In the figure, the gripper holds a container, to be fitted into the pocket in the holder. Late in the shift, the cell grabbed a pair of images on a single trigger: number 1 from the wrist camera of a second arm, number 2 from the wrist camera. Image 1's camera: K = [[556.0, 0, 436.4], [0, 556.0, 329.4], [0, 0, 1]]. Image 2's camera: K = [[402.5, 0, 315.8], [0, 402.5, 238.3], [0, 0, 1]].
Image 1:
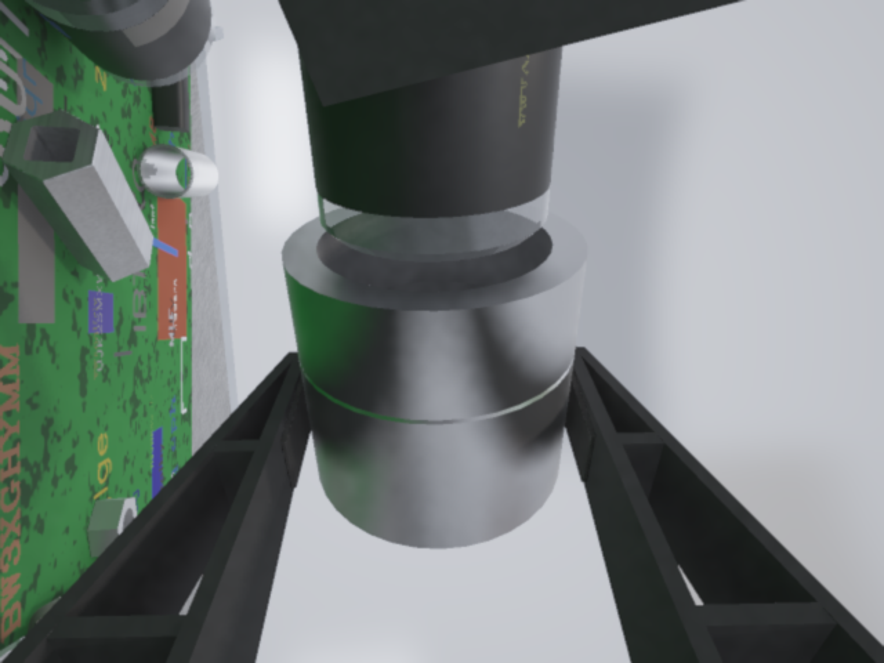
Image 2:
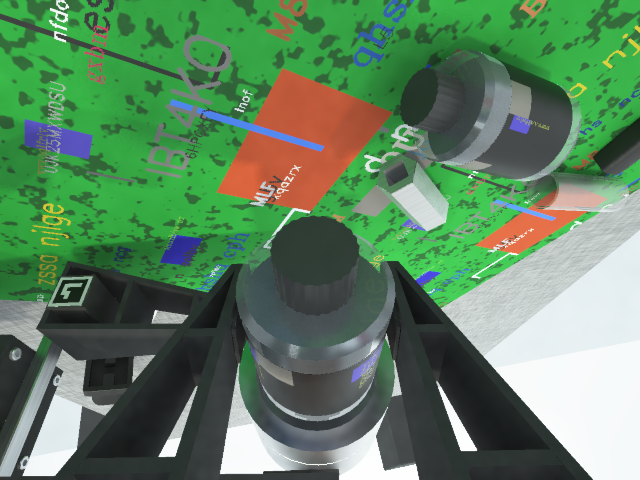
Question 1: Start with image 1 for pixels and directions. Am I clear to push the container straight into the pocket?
Yes. It's lined up and straight, so slide it straight in.
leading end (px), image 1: (433, 221)
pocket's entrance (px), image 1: (434, 239)
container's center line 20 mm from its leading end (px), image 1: (431, 96)
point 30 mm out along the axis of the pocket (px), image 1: (430, 46)
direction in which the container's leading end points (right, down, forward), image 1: [0.02, 0.86, 0.51]
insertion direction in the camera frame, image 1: [0.02, 0.86, 0.51]
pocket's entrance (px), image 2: (316, 365)
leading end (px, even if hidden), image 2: (316, 361)
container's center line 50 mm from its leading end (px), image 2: (315, 276)
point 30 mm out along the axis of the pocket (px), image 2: (315, 323)
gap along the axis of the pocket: 3.2 mm
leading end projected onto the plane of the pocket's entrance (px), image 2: (316, 365)
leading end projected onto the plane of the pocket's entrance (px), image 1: (433, 239)
